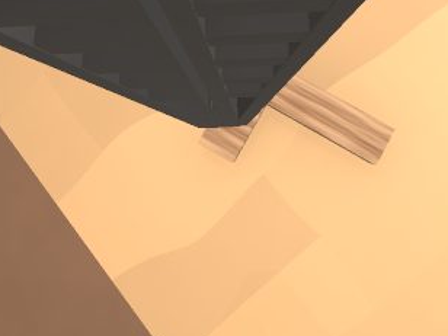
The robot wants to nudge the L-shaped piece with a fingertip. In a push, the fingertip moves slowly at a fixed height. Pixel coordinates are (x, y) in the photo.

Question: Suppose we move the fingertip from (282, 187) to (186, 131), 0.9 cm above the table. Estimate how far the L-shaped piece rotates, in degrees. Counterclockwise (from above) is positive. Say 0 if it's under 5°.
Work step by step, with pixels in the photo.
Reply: In the photo, it goes mostly left.
The center of mass is at (288, 111).
The push's line passes below the center of mass.
Pushing left, below the center of mass, turns it clockwise.
Answer: -34
